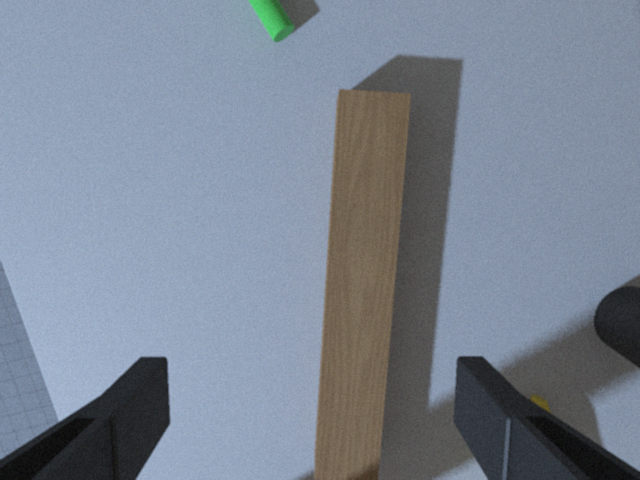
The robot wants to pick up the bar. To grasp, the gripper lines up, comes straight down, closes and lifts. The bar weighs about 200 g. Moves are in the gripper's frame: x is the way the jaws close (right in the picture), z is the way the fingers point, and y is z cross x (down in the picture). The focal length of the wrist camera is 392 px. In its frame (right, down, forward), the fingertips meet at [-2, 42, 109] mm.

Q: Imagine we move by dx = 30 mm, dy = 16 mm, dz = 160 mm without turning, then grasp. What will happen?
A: It's held firmly, and lifts cleanly.
